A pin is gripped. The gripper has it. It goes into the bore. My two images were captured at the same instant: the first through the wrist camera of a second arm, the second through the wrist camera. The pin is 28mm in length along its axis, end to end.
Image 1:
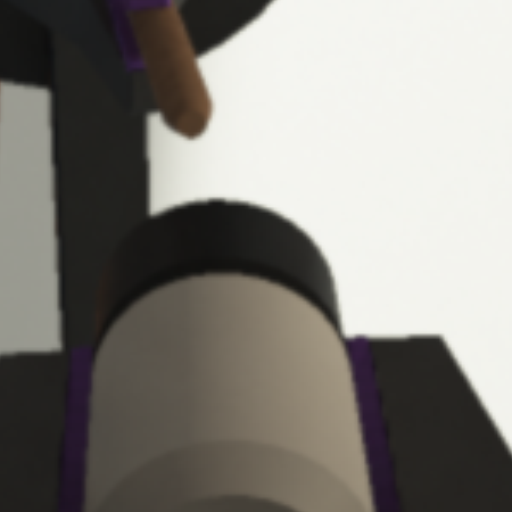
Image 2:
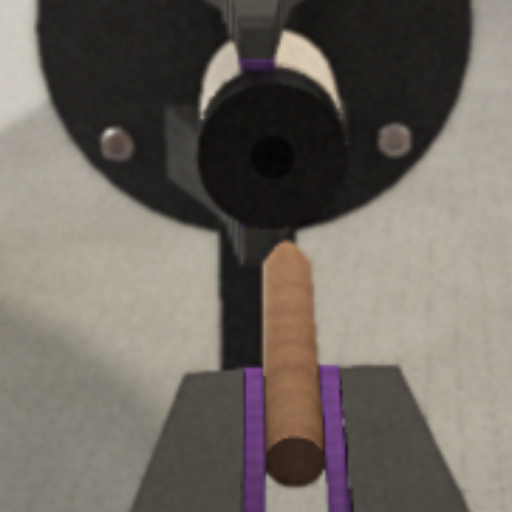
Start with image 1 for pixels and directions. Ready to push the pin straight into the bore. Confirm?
Not yet. Swing the pin's back end 9° right, pivoting on its tip. Shift the pin 1 mm right and 1 mm to the far side. Then push it straight in.
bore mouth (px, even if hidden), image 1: (217, 304)
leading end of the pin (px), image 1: (192, 125)
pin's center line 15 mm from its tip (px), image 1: (163, 44)
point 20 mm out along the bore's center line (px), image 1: (209, 152)
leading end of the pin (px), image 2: (286, 254)
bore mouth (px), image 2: (272, 157)
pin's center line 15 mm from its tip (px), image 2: (290, 354)
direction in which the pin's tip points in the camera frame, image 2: [0.00, -0.29, 0.96]
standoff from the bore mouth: 23 mm
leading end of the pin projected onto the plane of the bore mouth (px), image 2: (280, 168)
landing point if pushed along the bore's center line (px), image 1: (198, 295)
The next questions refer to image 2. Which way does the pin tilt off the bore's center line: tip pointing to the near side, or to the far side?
near side
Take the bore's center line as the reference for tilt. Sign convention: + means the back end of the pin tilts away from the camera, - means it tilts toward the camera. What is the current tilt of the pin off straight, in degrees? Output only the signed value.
+9
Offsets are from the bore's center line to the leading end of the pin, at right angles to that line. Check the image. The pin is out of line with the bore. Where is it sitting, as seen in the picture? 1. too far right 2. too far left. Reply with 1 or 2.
1
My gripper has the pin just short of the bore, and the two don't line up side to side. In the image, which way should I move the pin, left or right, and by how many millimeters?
Left, 1 mm
